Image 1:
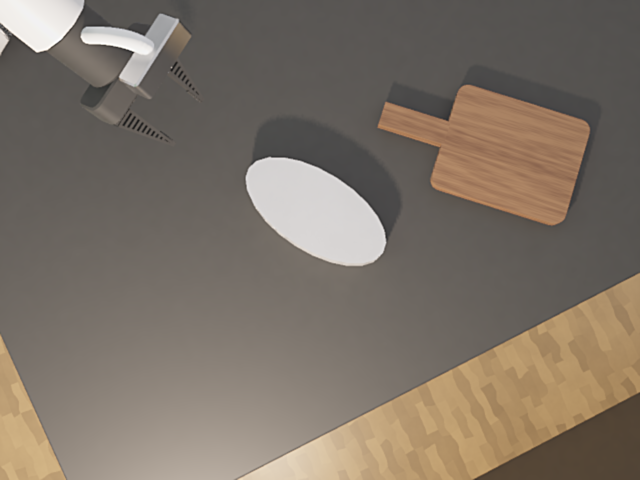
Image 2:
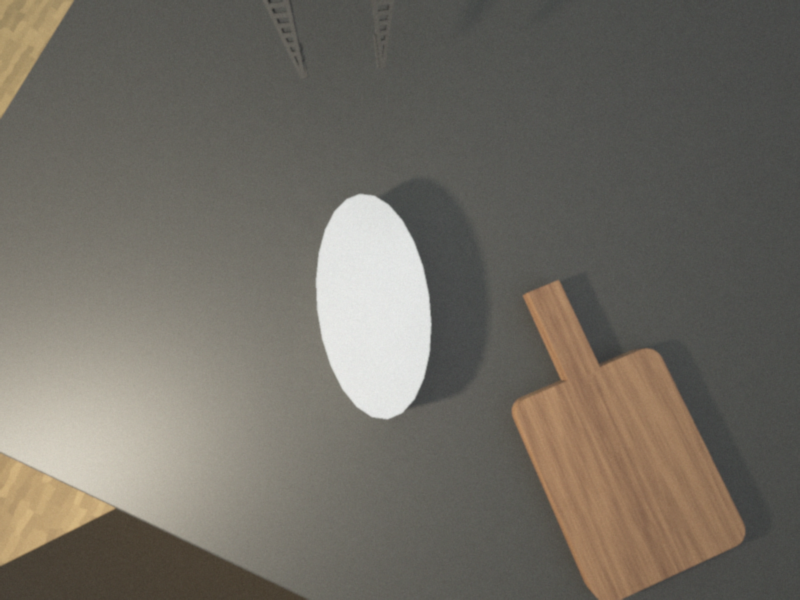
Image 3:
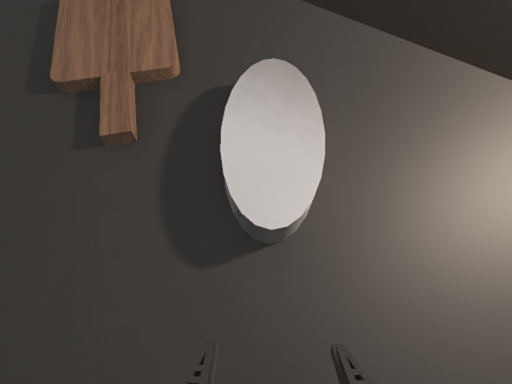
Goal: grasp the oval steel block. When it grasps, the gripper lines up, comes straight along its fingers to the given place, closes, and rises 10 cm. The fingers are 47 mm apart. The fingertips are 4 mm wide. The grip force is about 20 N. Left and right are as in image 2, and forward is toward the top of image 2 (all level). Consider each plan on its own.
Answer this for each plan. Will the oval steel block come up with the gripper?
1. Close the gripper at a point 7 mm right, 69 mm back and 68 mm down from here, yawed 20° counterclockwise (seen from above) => No.
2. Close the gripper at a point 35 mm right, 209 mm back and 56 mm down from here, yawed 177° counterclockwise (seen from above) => No.
